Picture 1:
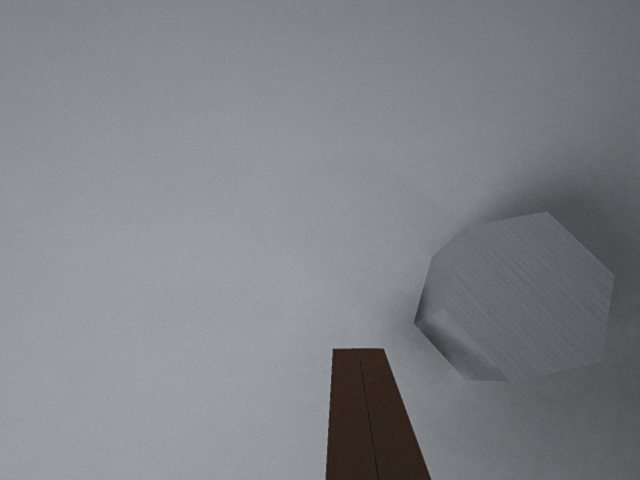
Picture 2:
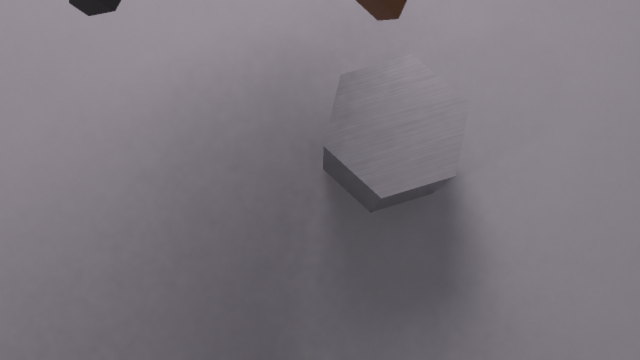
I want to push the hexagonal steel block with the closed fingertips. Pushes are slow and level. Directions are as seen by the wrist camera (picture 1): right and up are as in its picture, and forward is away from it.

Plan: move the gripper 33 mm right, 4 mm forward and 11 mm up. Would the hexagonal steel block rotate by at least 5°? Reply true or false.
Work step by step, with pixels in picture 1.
The push goes from (356, 358) to (464, 317).
In picture 1, it goes mostly right.
The center of mass is at (503, 301). Projected to the push's height, it's at (508, 299).
The push's line passes through the center of mass.
Pushing right, through the center of mass, slides it with almost no turn.
Answer: false

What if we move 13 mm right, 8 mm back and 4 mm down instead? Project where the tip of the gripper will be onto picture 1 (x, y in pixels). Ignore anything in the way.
(406, 379)

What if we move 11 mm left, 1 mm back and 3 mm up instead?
(320, 348)
